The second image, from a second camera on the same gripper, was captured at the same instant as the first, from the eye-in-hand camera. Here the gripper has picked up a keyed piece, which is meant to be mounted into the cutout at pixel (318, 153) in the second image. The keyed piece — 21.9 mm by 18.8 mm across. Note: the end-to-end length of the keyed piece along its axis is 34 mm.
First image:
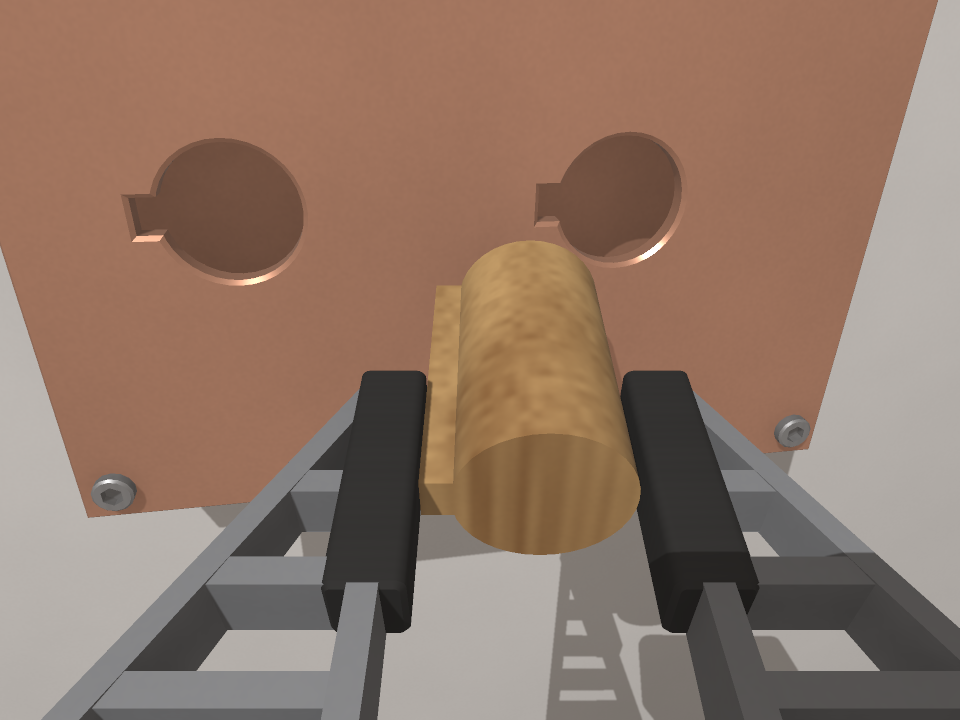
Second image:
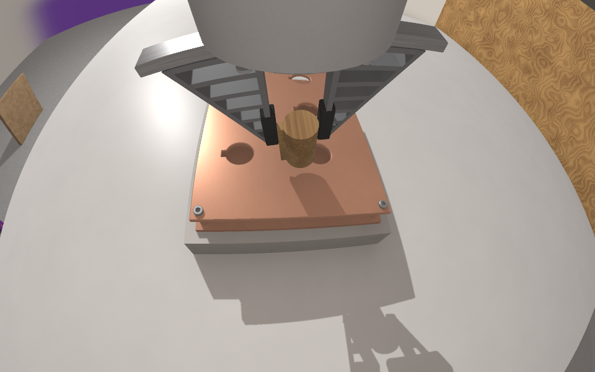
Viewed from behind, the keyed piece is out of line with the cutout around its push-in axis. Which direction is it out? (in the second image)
Counterclockwise
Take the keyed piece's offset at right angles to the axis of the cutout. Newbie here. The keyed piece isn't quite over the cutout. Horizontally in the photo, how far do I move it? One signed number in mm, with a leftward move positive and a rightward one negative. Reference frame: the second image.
-11.7 mm
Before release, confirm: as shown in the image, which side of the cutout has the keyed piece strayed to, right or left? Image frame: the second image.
Left
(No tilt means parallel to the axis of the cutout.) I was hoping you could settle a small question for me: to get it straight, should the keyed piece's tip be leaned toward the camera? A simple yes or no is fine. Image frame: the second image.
Yes
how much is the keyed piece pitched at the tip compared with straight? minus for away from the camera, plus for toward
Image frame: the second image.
-14°
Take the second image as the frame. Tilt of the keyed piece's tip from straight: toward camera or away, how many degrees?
Away, 14°
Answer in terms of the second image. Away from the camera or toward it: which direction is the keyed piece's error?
Toward the camera.
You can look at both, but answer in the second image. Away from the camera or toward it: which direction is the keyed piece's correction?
Away from the camera.
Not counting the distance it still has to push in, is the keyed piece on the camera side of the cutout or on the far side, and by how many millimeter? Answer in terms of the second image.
On the camera side, 15.3 mm.
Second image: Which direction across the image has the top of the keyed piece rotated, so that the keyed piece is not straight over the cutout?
Left
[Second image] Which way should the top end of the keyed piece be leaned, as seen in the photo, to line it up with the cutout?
Right
